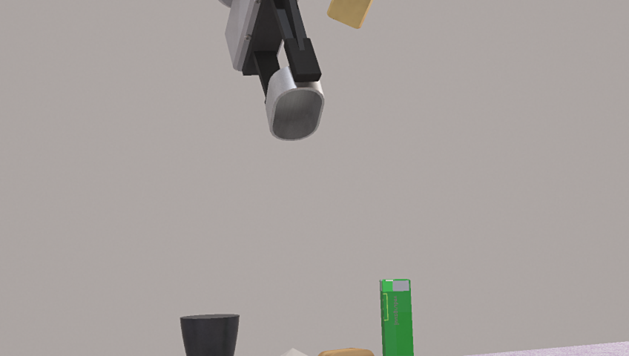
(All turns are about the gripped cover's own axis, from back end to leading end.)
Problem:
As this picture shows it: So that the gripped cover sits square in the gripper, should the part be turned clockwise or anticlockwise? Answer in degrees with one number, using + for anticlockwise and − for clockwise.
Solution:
-5
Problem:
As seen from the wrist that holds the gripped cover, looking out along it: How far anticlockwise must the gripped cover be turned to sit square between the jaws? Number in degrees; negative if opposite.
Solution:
5
